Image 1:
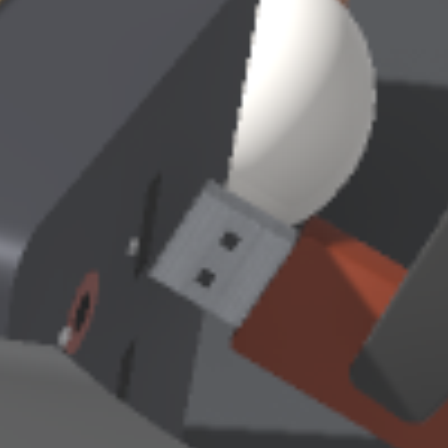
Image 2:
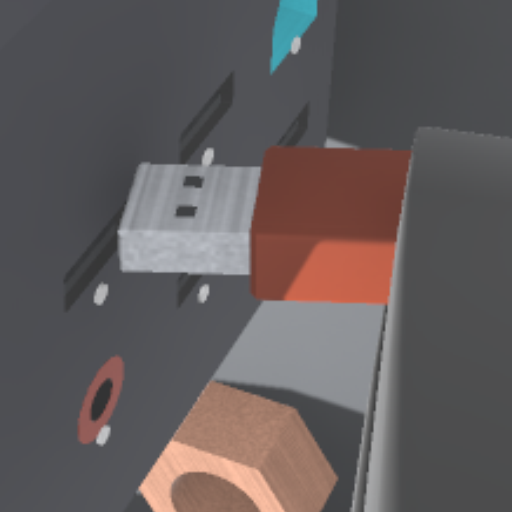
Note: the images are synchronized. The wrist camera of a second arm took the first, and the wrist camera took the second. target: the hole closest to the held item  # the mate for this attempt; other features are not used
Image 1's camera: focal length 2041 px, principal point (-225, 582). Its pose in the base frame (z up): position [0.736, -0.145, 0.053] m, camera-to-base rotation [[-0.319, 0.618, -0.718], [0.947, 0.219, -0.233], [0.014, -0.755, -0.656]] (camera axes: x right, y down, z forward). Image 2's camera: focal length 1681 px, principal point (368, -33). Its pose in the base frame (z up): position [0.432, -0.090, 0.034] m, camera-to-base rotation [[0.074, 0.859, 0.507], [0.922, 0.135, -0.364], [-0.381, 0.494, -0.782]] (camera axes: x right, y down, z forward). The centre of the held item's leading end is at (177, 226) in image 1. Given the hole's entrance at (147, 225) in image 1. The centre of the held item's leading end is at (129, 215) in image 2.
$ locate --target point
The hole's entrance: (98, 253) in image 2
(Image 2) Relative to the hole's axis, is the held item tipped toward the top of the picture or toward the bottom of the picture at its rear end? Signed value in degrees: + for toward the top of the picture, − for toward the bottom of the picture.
+18

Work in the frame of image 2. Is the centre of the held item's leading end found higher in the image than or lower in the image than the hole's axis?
higher

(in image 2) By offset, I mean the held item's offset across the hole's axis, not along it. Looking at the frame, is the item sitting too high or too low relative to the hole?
Too high

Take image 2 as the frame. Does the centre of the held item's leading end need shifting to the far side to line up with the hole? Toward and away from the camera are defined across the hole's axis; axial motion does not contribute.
yes

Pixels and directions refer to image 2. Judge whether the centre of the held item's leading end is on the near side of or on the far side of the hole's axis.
near side

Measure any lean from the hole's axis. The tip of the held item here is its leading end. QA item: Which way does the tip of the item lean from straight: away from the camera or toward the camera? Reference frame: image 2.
The tip leans 11° toward the camera.

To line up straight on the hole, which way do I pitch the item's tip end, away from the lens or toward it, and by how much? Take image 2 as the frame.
Away from the lens, 11°

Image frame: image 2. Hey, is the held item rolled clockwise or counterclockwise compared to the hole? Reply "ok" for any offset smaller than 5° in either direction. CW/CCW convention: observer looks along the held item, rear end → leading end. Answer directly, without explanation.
clockwise
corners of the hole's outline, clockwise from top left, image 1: (162, 167), (147, 262), (133, 282), (147, 186)
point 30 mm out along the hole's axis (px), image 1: (412, 297)
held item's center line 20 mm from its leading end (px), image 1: (329, 317)
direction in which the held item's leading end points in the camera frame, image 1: [-0.85, -0.52, 0.05]
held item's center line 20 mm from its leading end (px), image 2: (344, 222)
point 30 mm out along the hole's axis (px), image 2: (394, 361)
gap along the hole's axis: 2 mm
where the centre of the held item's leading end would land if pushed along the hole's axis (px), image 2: (107, 207)
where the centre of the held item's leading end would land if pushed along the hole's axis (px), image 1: (158, 221)
